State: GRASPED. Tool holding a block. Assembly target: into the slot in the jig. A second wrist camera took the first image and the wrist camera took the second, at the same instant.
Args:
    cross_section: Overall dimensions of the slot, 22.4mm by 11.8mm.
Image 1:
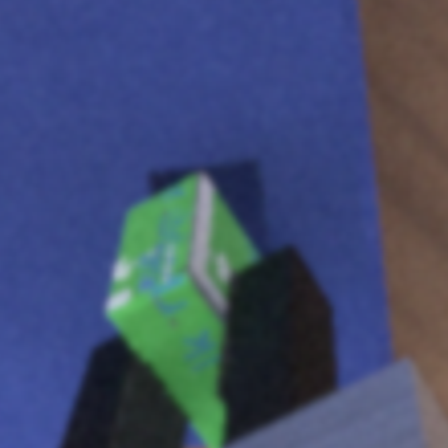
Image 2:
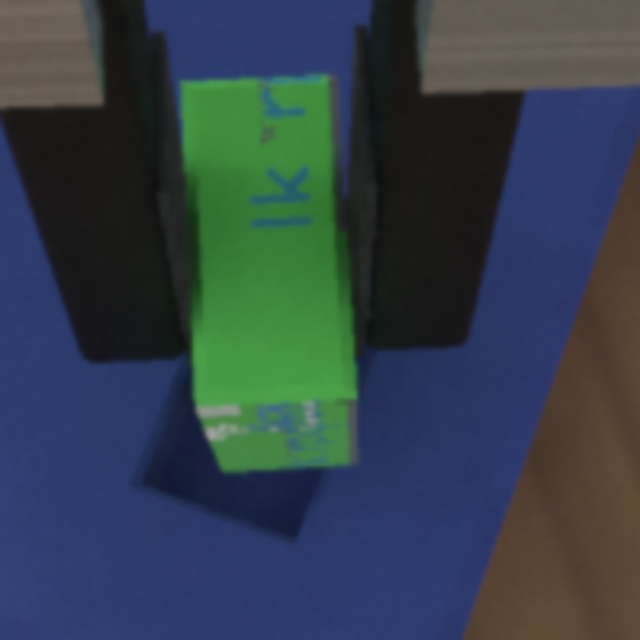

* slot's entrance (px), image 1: (216, 260)
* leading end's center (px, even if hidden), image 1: (213, 257)
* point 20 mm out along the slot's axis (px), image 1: (203, 332)
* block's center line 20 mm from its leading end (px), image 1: (205, 355)
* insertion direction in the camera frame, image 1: [0.00, -0.34, 0.94]
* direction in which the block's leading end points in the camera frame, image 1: [-0.02, -0.47, 0.88]
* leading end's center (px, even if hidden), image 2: (283, 331)
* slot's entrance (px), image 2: (273, 371)
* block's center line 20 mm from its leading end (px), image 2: (269, 249)
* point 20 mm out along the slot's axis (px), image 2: (271, 255)
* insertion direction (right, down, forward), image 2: [-0.07, 0.28, 0.96]
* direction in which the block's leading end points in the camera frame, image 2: [-0.03, 0.14, 0.99]
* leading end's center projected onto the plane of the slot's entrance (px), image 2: (283, 350)
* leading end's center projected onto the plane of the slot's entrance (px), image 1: (215, 246)
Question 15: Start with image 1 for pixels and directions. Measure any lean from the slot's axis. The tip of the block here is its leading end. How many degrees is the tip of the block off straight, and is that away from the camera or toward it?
8°, toward the camera
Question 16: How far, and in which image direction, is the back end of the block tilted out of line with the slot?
3° to the right
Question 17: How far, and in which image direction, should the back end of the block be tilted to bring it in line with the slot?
3° to the left
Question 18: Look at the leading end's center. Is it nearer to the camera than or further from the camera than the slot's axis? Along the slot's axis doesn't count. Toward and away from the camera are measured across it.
nearer
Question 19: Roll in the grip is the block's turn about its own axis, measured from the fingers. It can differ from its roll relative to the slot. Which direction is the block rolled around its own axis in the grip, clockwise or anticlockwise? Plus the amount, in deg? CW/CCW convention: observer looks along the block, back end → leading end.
0°
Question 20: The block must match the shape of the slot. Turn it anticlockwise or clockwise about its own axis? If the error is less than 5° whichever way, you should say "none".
clockwise
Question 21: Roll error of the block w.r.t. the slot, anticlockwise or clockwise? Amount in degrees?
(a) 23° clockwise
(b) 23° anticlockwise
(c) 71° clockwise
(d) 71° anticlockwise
b
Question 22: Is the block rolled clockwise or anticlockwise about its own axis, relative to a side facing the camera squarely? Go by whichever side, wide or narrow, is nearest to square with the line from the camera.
anticlockwise
